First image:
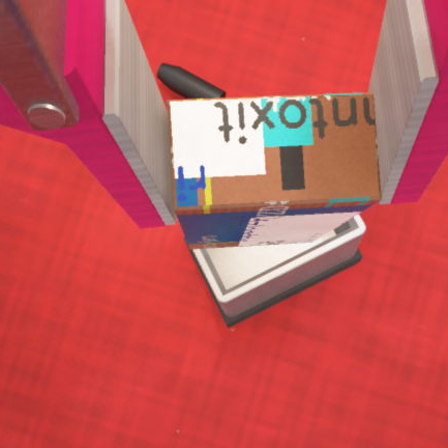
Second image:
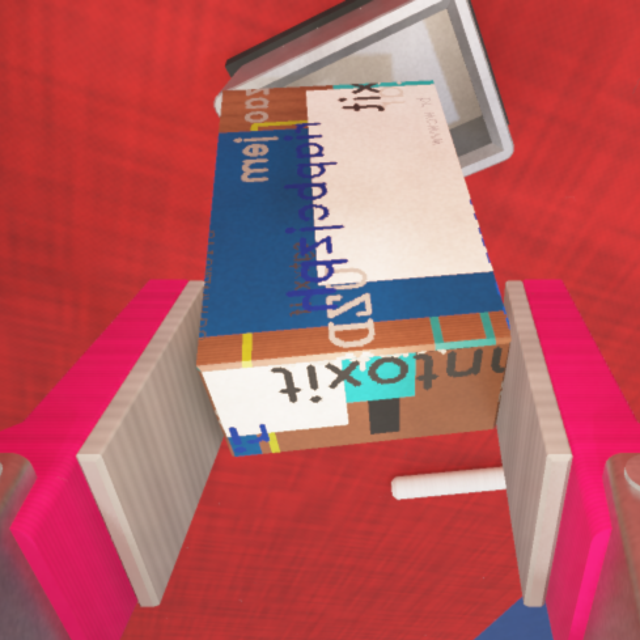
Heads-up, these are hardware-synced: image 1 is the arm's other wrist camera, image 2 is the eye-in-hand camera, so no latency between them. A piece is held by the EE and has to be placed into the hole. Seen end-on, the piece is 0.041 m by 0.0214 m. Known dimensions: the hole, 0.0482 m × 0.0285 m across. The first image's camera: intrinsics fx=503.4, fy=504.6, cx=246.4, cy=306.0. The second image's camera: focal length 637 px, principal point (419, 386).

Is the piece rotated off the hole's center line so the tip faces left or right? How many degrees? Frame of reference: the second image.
left, 10°
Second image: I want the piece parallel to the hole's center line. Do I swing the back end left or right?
left
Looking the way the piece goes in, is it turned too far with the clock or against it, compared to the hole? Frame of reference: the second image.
With it
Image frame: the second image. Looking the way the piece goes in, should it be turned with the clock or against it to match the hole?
Against it
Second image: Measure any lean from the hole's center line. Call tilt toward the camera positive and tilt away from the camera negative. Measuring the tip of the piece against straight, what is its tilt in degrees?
+11°
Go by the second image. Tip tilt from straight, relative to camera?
11° toward the camera.
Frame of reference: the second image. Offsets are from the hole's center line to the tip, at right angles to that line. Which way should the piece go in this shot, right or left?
It should go right.
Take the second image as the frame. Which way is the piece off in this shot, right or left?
It's off to the left.
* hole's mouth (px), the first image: (270, 221)
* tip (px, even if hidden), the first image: (249, 214)
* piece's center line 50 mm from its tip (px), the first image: (265, 176)
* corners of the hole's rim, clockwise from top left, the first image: (190, 218), (312, 158), (351, 225), (225, 288)
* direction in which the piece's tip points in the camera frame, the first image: [-0.07, 0.00, 1.00]
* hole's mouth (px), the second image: (367, 128)
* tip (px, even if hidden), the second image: (334, 134)
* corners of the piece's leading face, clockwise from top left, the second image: (226, 91), (429, 81), (426, 170), (246, 182)
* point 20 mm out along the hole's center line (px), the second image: (363, 160)
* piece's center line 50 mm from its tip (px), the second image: (352, 300)
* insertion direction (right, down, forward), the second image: [-0.03, -0.63, 0.78]
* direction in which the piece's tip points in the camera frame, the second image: [-0.14, -0.78, 0.61]
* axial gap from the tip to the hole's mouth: 6.1 mm
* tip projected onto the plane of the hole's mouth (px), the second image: (336, 125)
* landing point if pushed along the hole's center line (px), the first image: (250, 221)
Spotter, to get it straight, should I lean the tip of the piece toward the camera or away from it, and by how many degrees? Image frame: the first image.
Toward the camera, 13°
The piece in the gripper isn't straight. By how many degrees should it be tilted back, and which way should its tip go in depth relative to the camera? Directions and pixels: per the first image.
13°, tip toward the camera
